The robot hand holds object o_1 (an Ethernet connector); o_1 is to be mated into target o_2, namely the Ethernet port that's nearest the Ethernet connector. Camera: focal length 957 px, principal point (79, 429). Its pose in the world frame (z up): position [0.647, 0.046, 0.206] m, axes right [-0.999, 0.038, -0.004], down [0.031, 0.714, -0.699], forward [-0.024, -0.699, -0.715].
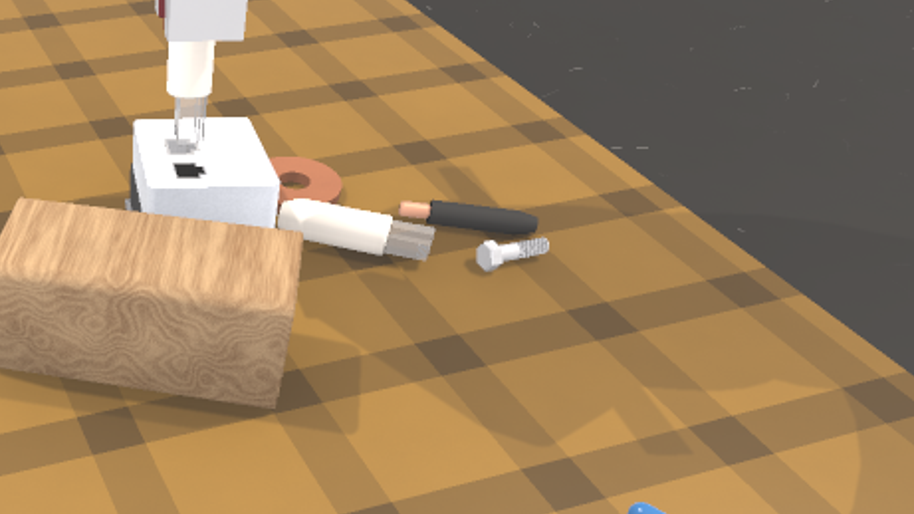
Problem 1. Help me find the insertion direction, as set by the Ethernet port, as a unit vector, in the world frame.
[0.00, 0.14, -0.99]
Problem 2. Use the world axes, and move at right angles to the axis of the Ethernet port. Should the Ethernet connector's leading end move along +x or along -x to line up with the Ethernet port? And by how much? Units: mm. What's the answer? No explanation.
-x, 0.8 mm
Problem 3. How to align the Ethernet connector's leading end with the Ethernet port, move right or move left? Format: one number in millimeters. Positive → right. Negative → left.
0.8
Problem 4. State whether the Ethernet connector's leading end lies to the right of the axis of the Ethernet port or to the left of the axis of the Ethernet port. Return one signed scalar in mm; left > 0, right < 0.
0.8
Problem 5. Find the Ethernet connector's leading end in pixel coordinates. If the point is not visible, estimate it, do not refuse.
(186, 138)
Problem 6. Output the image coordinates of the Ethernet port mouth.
(186, 170)
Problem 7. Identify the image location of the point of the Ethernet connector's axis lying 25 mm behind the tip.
(190, 59)
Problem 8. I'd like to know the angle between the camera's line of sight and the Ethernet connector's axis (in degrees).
69 degrees
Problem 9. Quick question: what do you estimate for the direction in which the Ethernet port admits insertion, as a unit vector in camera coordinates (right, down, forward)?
[0.01, 0.79, 0.61]
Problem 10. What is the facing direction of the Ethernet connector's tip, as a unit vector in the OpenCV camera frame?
[0.01, 0.79, 0.61]
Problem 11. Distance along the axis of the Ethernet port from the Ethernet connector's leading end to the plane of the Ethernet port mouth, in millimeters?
11.0 mm
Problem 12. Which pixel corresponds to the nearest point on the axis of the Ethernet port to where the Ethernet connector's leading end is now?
(188, 138)
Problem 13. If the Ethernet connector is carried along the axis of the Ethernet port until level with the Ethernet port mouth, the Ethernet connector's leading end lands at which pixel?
(184, 171)
